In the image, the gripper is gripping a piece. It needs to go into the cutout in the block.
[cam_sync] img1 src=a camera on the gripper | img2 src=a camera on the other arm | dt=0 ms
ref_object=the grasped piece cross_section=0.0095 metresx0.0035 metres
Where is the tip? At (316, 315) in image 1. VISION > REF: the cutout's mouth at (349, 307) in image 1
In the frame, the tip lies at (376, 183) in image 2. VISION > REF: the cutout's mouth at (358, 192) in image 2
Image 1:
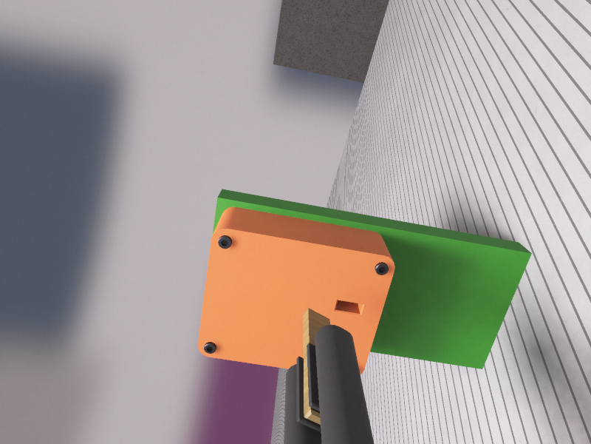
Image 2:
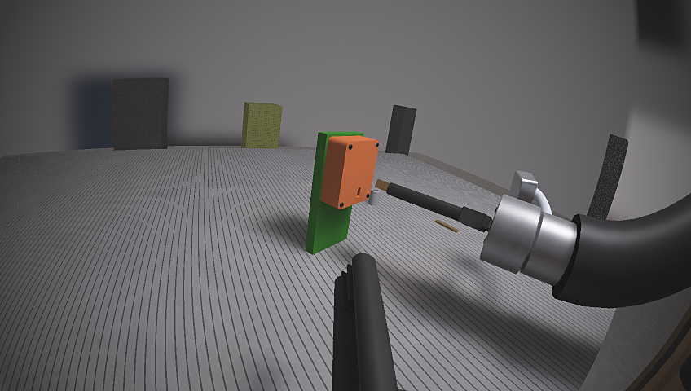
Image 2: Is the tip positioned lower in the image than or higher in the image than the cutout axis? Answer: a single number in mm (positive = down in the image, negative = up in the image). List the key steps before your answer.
Tip at (376, 183), cutout at (358, 192)
Gap along the axis ≈ 17.9 mm
Pushed straight in, it lands at (363, 178)
Its miss has a component of 14.6 px up in the image
Scale that way ≈ 0.88 px/mm
Offset = 14.6 / 0.88 = 16.6 mm
=> -16.6
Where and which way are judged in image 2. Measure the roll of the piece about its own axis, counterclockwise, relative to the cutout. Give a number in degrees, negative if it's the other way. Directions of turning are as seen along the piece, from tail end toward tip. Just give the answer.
-21
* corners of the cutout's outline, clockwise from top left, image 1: (337, 300), (363, 304), (360, 314), (335, 310)
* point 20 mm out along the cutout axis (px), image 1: (355, 337)
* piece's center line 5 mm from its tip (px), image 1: (316, 324)
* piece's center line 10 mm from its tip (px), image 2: (384, 185)
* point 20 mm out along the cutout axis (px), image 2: (373, 197)
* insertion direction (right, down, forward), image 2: [-0.77, -0.31, 0.56]
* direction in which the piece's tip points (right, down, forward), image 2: [-0.73, -0.32, 0.61]
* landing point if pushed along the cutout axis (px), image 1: (314, 290)
